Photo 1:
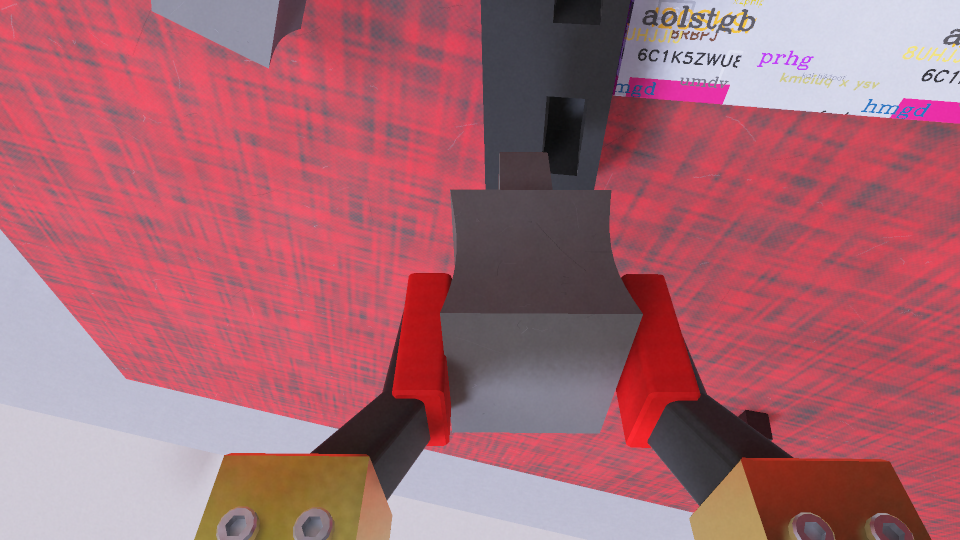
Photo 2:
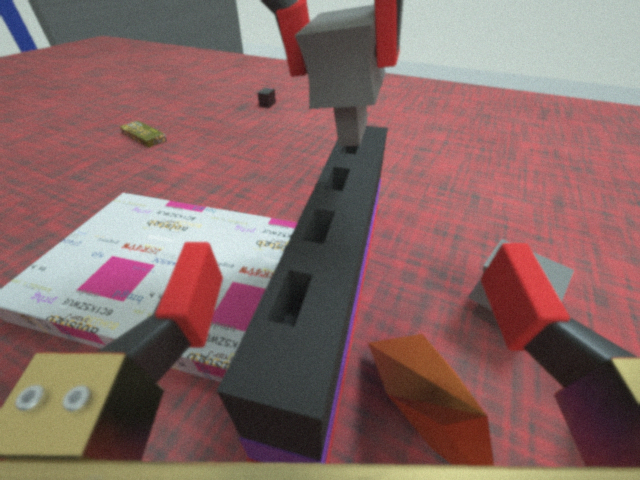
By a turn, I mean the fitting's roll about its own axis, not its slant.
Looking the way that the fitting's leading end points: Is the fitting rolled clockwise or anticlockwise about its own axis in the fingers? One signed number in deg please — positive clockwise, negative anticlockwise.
0
